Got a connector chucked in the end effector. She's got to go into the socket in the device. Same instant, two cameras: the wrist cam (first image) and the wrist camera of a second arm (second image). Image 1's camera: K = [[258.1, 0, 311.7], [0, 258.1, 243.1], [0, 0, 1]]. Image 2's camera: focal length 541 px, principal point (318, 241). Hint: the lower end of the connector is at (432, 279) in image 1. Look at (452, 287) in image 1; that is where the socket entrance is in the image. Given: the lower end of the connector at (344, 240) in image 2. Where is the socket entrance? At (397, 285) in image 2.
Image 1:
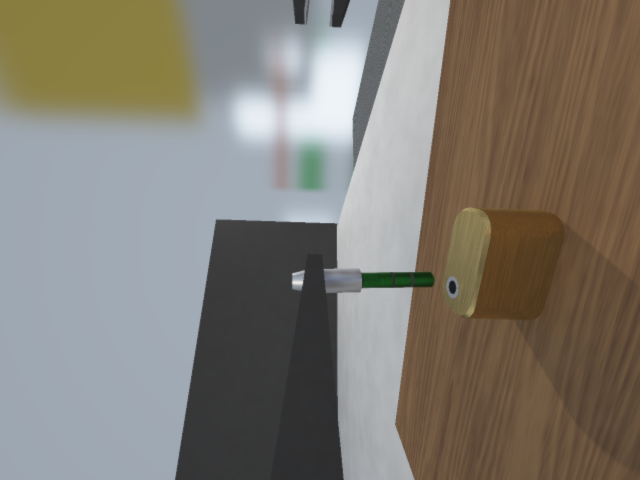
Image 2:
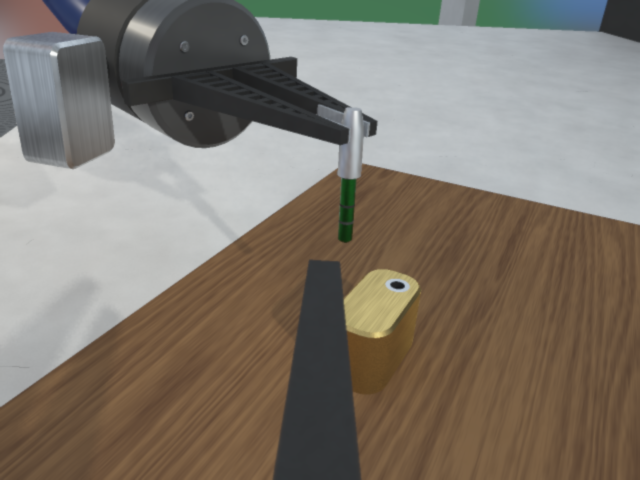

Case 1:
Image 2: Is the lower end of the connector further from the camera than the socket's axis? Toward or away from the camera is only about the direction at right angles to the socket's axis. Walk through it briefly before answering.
Image 2: tip at (344, 240), socket at (397, 285)
Image 1: tip at (432, 279), socket at (452, 287)
Let g be the gap along the axis, d the offset away from image 2's camera, and s the offset to the right in image 2
s ≈ -25.3 mm
In image 2 it looks 15.7 mm out along the axis: 0.84 g + 0.54 d + 0.03 s = 15.7
In image 1 it looks -2.9 mm across the axis (down is positive): 1.0 d - 0.04 s = -2.9
Solving: g = 22.1 mm, d = -3.9 mm
So: No

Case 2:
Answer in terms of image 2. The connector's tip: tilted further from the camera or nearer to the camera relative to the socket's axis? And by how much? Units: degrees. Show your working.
Tip at (344, 240)
50 mm back along its center line: (352, 126)
If it were straight, that would be at (354, 128)
The difference has a component of 1.7 px further from the camera
At about 0.77 px/mm, that's 1.7 / 0.77 = 2.2 mm
Its back end leans asin(2.2 / 50) = 3° that way, so its tip points nearer to the camera
So: 3 degrees nearer

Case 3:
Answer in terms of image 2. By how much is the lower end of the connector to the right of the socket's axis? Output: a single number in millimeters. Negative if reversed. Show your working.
Tip at (344, 240), socket at (397, 285)
Gap along the axis ≈ 22.3 mm
Pushed straight in, it lands at (341, 283)
Its miss has a component of 56.0 px to the left
Scale that way ≈ 2.21 px/mm
Offset = 56.0 / 2.21 = 25.3 mm
So: -25.3
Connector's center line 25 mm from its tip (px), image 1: (371, 280)
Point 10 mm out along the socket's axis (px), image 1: (432, 286)
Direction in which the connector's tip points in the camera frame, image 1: [1.00, -0.01, 0.03]
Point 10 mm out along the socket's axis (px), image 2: (400, 266)
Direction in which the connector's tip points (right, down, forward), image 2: [-0.04, 0.90, 0.44]
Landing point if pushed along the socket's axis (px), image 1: (486, 281)
